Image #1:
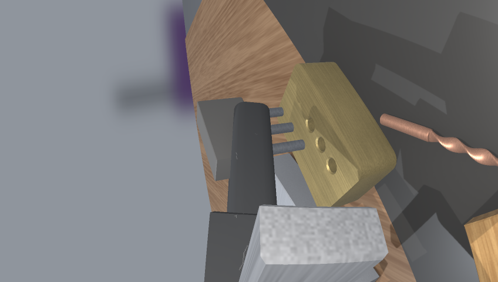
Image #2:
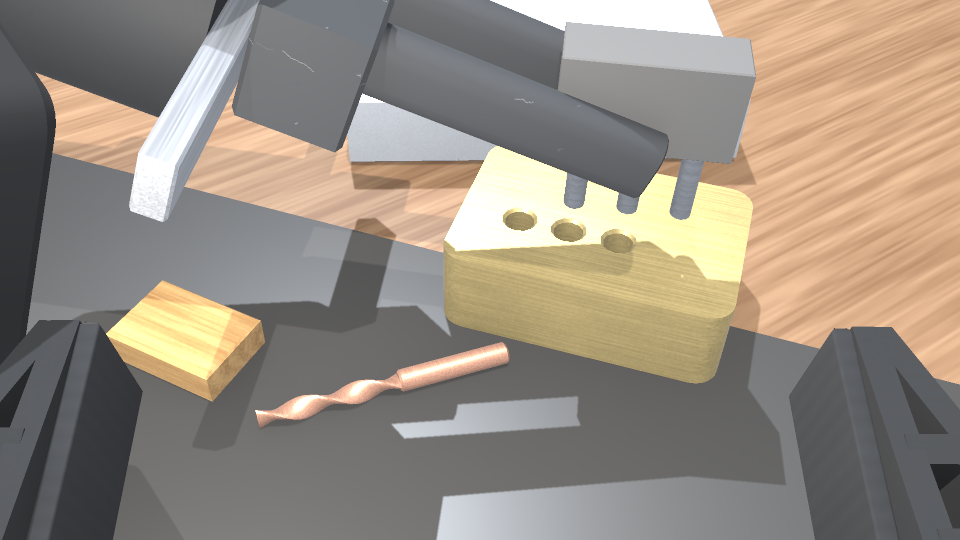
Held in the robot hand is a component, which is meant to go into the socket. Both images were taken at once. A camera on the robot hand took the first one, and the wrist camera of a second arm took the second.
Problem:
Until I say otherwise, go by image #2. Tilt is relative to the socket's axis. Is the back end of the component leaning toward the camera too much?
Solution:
Yes
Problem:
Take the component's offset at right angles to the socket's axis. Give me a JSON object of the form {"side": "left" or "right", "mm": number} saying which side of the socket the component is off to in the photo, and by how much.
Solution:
{"side": "right", "mm": 12.5}
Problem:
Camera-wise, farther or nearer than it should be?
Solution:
Nearer
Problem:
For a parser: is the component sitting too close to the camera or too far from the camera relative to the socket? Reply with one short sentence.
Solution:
It is too close to the camera.
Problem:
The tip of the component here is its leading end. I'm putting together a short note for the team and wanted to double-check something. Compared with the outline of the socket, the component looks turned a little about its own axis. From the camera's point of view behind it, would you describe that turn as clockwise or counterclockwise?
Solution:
Counterclockwise
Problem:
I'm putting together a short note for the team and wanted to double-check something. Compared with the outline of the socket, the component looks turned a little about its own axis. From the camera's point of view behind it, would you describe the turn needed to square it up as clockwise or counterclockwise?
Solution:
Clockwise
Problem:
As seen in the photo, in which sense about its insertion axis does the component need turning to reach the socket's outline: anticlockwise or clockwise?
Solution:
clockwise
